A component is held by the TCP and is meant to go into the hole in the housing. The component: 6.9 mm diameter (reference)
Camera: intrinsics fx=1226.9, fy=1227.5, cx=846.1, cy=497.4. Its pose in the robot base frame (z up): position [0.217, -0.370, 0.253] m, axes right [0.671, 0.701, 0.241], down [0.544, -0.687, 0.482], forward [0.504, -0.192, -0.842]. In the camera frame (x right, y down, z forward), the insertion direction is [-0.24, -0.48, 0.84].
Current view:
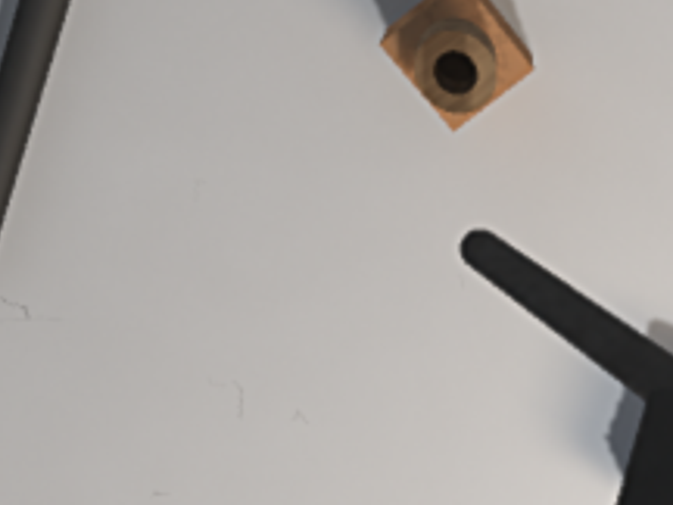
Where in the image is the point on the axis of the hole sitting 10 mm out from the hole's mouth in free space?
(454, 84)
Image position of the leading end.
(480, 248)
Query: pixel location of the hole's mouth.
(455, 72)
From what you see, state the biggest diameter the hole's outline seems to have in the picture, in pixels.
47 px
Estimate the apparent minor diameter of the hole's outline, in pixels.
42 px
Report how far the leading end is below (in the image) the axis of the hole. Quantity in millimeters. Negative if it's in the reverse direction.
26
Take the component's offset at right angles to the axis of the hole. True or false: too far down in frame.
True
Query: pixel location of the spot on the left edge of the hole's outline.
(433, 73)
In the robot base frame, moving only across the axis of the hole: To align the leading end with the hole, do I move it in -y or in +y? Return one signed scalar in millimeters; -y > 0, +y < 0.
-18
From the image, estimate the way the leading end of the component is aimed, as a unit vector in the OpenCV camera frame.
[-0.54, -0.38, 0.75]
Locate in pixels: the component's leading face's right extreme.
(500, 245)
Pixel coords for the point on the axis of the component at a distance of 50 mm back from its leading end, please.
(597, 333)
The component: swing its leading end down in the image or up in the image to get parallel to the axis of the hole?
up
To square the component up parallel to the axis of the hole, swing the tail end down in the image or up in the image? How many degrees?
down, 2 deg
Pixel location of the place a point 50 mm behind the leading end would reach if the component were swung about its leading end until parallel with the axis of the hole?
(476, 366)
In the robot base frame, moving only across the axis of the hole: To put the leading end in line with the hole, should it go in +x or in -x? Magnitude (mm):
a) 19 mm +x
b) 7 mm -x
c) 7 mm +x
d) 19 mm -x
d
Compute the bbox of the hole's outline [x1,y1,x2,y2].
[433, 50, 478, 95]
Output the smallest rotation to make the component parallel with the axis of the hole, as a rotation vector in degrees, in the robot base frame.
[15, -12, 0]
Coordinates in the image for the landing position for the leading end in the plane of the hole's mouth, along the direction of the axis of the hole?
(480, 224)
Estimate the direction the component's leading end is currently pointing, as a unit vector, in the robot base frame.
[-0.20, -0.26, -0.94]
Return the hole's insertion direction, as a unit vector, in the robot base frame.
[0.00, 0.00, -1.00]
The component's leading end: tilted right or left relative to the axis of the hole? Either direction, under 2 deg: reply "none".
left
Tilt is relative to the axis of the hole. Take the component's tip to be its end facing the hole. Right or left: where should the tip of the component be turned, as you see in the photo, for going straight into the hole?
right
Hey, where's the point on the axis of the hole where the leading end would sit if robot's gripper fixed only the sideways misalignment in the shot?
(453, 89)
